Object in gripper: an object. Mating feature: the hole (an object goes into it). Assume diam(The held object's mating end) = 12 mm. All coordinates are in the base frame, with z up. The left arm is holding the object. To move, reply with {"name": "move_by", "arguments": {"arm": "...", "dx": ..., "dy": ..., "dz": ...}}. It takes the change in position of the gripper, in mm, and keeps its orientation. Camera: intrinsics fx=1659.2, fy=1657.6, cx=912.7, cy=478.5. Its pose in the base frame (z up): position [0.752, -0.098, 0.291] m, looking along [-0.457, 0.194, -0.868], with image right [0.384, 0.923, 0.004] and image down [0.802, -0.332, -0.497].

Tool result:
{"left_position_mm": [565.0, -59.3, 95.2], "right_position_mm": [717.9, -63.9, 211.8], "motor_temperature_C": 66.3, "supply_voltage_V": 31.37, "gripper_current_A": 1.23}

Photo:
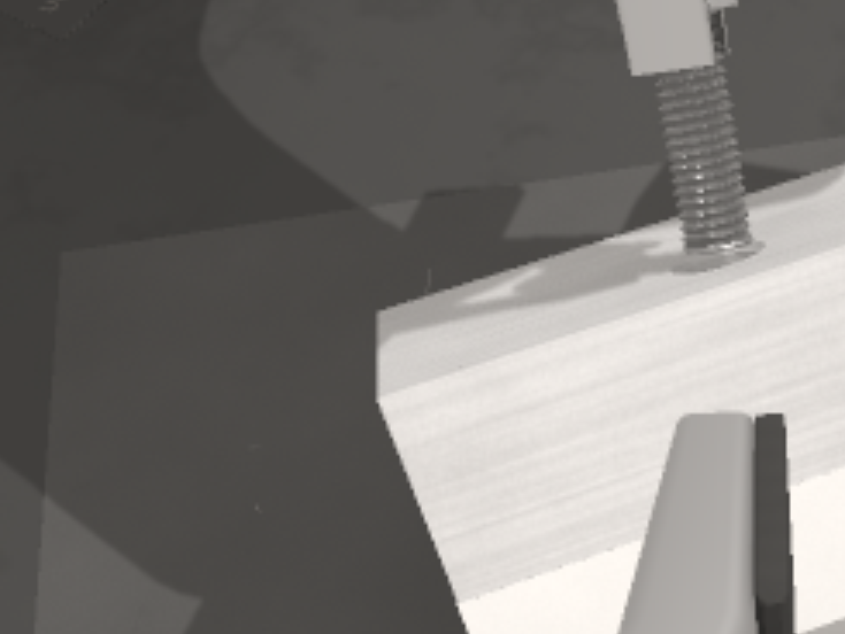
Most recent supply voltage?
31.37 V
